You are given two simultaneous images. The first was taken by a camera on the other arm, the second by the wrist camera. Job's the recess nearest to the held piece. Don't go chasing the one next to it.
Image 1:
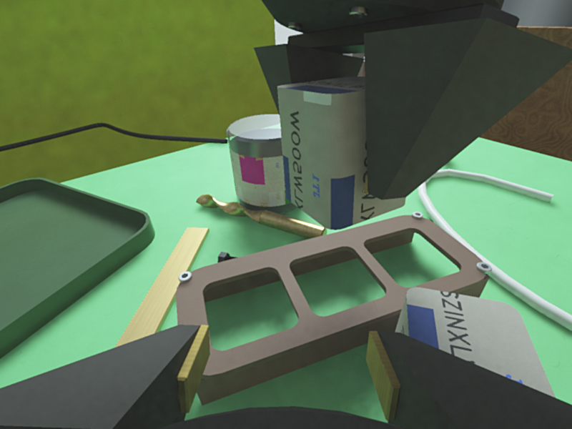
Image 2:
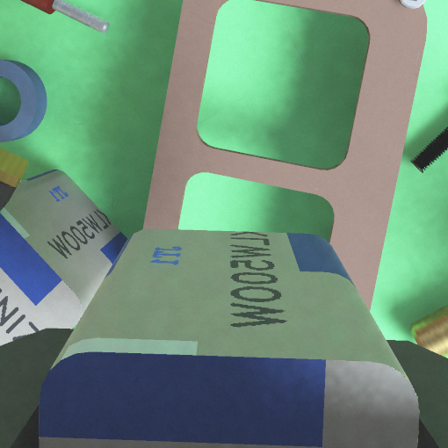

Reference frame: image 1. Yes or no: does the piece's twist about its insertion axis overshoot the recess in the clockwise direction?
No
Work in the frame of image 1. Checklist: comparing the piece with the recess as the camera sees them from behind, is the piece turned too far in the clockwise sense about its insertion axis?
No
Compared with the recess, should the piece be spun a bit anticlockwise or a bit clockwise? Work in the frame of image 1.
clockwise
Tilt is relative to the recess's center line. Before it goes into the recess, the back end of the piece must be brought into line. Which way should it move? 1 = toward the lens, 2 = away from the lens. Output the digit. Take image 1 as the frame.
1
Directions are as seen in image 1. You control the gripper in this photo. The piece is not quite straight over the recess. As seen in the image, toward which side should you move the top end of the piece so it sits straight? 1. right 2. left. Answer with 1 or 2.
1
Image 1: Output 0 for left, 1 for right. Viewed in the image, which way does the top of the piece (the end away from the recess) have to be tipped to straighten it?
1
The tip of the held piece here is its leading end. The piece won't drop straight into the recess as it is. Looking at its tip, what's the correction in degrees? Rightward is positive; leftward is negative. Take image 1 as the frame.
-3°
